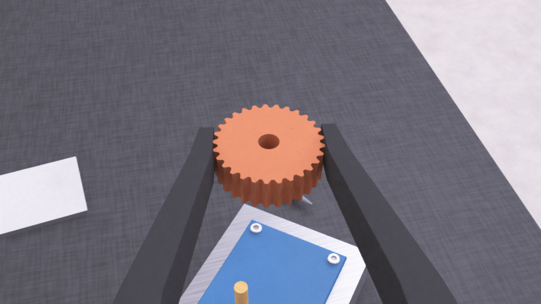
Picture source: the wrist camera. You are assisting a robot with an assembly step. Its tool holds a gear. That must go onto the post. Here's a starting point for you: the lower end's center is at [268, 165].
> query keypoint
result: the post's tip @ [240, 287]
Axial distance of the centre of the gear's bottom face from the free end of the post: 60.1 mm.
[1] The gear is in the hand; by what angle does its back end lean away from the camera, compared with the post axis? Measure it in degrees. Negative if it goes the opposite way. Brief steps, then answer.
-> Lower end at [268, 165]
10 mm back along its center line: [268, 145]
If it were straight, that would be at [268, 145]
The difference has a component of 0.2 px nearer to the camera
At about 2.1 px/mm, that's 0.2 / 2.1 = 0.1 mm
Its back end leans asin(0.1 / 10) = 1° that way, so its lower end points further from the camera
Answer: -1
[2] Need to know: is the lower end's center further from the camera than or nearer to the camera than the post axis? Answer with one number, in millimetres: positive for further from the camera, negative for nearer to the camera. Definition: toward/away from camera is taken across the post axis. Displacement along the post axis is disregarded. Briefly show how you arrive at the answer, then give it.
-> Lower end at [268, 165], post at [240, 287]
Gap along the axis ≈ 60.1 mm
Pushed straight on, it lands at [268, 264]
Its miss has a component of 21.9 px further from the camera
Scale that way ≈ 2.07 px/mm
Offset = 21.9 / 2.07 = 10.6 mm
Answer: 10.6
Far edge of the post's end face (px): [240, 281]
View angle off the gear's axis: 43°
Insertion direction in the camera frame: [0.00, 0.70, 0.71]
